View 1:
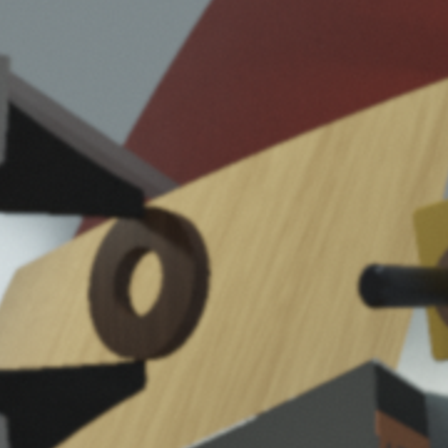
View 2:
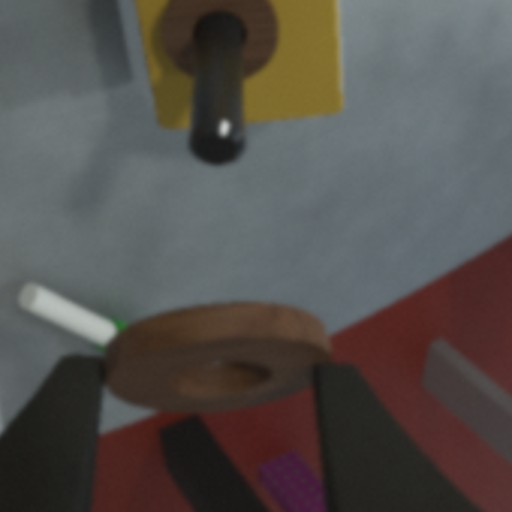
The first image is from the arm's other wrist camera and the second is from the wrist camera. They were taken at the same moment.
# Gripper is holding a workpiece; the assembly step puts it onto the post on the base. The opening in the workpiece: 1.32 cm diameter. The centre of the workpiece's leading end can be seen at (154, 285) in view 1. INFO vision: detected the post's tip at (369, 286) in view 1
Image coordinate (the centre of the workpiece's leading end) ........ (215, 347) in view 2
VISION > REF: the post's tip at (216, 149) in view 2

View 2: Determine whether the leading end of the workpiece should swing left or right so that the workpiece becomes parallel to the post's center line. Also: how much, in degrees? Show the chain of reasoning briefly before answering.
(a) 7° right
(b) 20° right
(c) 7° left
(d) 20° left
Leading end at (215, 347)
10 mm back along its center line: (226, 416)
If it were straight, that would be at (215, 409)
The difference has a component of 11.0 px right
At about 8.27 px/mm, that's 11.0 / 8.27 = 1.3 mm
Its back end leans asin(1.3 / 10) = 7° that way, so its leading end points left
Answer: a

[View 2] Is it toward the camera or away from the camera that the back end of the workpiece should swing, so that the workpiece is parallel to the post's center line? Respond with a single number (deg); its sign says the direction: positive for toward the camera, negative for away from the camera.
15

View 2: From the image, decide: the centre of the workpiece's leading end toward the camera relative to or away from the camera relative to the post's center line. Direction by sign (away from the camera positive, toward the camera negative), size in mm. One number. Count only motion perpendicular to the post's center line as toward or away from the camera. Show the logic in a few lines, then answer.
View 2: leading end at (215, 347), post at (216, 149)
View 1: leading end at (154, 285), post at (369, 286)
Let g be the gap along the axis, d the offset away from view 2's camera, and s the offset to the right in view 2
s ≈ 0.2 mm
In view 2 it looks 26.7 mm out along the axis: 0.61 g + 0.79 d = 26.7
In view 1 it looks 40.4 mm out along the axis: 0.66 g - 0.75 d + 0.03 s = 40.4
Solving: g = 53.1 mm, d = -7.2 mm
Answer: -7.2

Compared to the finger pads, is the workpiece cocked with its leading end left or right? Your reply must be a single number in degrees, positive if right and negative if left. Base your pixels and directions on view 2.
-8

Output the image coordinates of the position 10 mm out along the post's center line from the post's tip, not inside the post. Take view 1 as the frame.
(340, 285)

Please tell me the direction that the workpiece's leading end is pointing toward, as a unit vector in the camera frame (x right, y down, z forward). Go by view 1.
[0.53, 0.10, 0.84]

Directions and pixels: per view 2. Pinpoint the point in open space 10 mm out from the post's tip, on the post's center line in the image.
(216, 182)

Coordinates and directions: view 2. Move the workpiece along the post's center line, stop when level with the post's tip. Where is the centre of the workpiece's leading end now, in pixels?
(218, 118)

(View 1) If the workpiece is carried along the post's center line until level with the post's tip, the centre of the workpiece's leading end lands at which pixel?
(346, 286)
